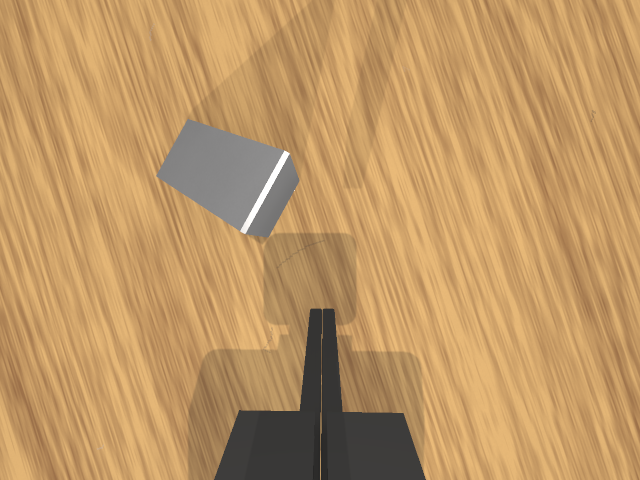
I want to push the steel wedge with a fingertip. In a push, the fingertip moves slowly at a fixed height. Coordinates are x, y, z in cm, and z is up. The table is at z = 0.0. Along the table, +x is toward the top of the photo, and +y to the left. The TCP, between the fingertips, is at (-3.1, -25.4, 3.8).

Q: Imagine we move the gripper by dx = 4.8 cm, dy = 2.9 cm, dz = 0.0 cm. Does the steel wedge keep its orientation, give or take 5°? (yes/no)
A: yes
